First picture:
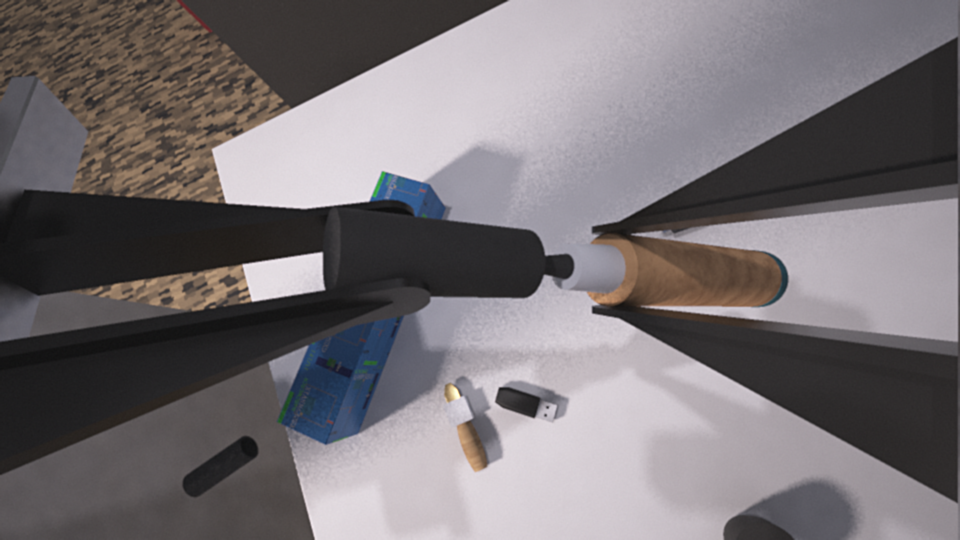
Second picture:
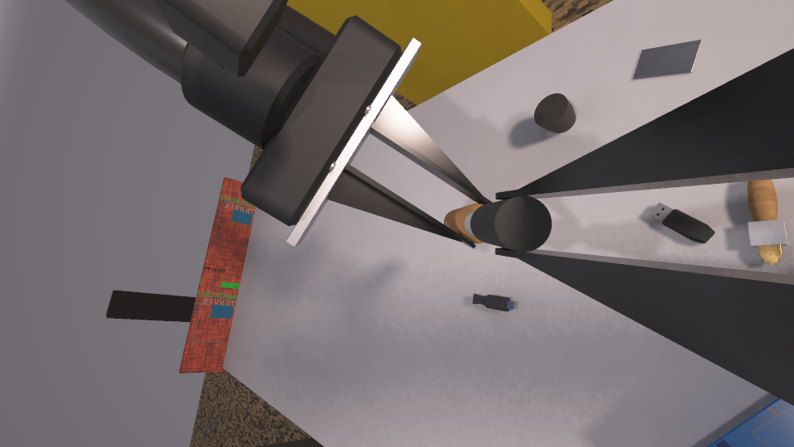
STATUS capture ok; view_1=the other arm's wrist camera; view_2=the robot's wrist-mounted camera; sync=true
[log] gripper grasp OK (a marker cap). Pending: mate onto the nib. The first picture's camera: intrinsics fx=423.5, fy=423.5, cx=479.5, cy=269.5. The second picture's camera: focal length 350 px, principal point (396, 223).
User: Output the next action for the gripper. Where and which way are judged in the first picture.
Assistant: It's lined up and straight, so guide it straight on.

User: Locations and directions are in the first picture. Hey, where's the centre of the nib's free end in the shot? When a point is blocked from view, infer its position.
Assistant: (535, 264)

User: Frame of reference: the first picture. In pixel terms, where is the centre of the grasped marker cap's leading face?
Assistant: (524, 263)

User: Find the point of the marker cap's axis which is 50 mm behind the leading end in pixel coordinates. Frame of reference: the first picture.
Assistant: (331, 251)

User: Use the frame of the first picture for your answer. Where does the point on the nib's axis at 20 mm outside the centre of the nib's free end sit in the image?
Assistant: (471, 260)

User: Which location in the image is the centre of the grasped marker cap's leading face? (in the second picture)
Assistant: (489, 223)

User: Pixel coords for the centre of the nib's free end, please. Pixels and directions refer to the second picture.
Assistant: (488, 223)

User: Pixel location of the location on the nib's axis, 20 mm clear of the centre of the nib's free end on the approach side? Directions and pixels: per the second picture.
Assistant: (498, 223)

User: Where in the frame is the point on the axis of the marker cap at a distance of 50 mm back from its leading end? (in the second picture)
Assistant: (523, 223)

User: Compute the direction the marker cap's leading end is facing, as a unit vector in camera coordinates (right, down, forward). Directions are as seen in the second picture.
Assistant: [0.05, 0.00, 1.00]

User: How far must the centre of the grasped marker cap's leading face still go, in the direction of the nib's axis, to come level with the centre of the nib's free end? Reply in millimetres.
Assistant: 4 mm

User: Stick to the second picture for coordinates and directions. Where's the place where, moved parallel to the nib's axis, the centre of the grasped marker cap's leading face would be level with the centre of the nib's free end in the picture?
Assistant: (488, 223)

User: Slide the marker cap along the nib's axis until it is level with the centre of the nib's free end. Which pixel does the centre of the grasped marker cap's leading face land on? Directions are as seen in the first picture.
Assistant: (535, 264)

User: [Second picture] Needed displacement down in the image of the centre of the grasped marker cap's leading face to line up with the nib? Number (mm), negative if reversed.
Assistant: 0
